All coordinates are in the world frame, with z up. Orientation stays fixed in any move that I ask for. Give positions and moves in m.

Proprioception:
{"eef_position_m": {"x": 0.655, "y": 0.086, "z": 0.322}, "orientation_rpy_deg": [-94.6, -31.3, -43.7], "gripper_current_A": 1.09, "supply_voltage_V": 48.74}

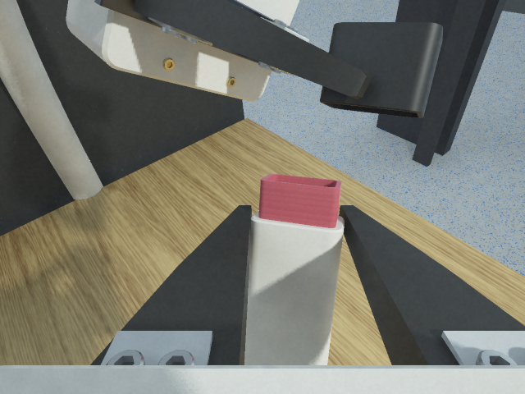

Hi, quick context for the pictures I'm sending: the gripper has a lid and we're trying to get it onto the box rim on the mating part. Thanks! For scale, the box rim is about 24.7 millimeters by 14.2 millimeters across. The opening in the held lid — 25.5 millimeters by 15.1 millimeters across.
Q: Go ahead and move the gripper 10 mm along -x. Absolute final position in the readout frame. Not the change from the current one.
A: {"x": 0.645, "y": 0.086, "z": 0.322}
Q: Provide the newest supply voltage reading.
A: 48.74 V
